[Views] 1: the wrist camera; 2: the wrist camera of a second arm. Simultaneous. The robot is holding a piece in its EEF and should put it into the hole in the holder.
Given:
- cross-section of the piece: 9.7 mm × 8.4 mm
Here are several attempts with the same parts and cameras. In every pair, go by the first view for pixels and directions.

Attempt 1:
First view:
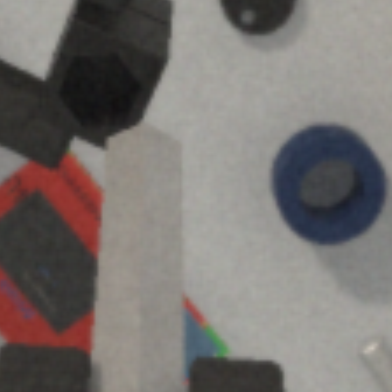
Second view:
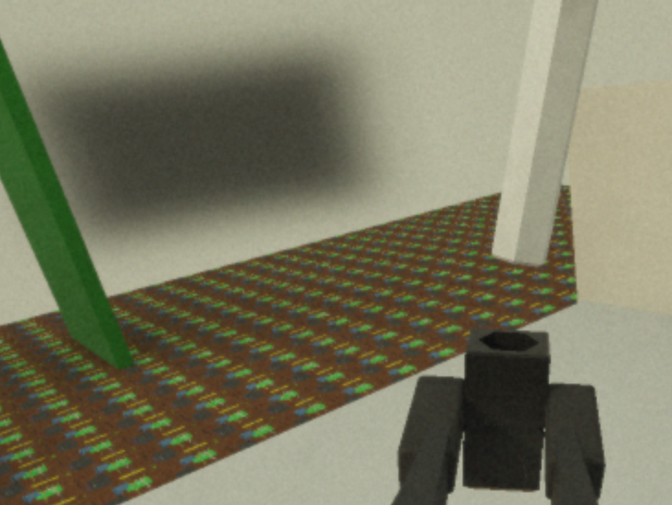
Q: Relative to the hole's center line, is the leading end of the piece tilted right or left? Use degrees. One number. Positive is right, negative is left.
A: -3
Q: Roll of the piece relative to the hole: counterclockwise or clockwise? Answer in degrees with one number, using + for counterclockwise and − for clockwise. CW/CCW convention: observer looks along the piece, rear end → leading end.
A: +20
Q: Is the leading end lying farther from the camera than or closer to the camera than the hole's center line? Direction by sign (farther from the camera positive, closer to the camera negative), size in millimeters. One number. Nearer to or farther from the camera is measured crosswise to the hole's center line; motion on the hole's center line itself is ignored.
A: +2.4
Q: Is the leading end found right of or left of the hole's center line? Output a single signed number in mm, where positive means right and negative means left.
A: +6.1
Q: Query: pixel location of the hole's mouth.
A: [99, 91]

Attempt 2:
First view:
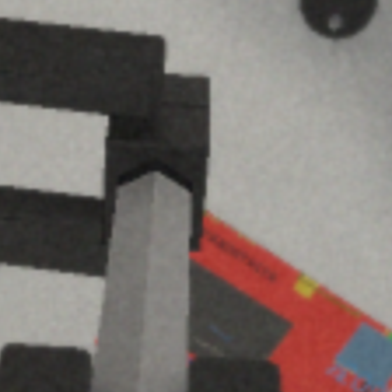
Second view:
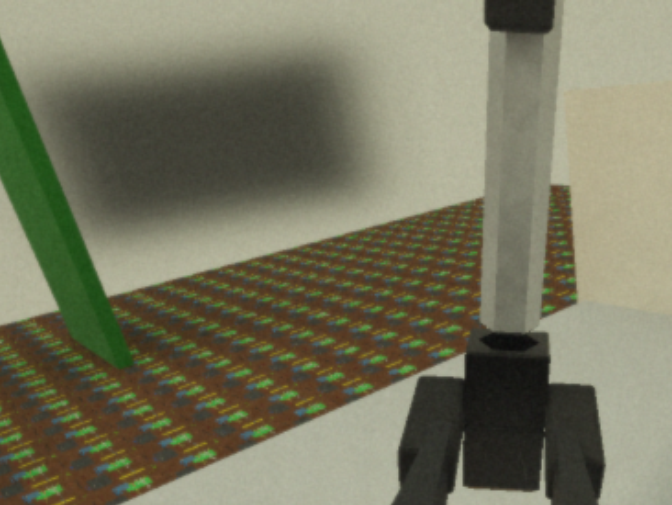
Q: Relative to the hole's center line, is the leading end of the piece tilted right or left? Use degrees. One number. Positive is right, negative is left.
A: 0
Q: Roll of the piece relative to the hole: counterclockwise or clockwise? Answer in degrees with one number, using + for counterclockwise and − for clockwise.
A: 0
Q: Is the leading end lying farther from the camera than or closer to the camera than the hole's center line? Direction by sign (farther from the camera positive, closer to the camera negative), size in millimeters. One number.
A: 0.0
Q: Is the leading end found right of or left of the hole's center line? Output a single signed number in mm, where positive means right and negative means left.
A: 0.0
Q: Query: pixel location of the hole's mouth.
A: [154, 199]
